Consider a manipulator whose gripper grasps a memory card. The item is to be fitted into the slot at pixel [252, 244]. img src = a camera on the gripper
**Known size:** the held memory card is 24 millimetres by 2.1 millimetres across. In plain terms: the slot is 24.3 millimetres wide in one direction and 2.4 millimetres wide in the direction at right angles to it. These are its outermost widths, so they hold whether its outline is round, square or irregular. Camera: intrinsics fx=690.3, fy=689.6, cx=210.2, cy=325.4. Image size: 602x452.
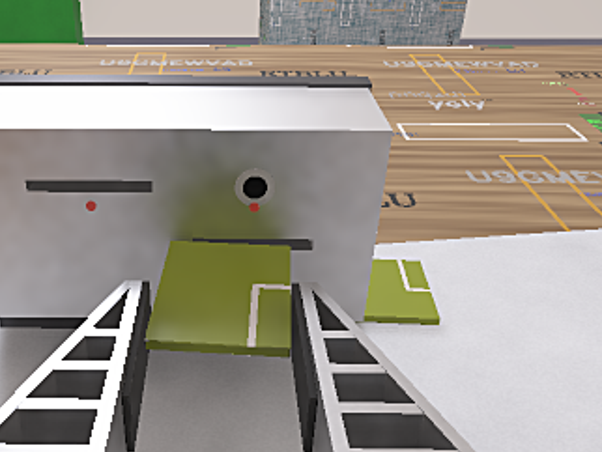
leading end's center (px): (230, 247)
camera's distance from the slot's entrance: 14.1 cm
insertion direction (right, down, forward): [0.02, -0.57, 0.82]
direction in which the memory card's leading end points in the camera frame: [0.09, -0.61, 0.78]
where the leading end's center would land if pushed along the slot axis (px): (230, 244)

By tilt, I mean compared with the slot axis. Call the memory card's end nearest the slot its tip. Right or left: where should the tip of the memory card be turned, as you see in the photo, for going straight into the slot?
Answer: left

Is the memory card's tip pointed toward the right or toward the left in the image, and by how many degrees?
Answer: Toward the right, 4.4°

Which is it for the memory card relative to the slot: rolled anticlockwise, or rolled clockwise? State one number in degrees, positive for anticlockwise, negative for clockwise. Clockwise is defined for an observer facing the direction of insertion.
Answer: 0.0

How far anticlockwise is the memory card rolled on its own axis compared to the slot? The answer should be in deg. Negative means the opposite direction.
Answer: 0.0

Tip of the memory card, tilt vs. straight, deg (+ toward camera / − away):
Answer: 2.8°
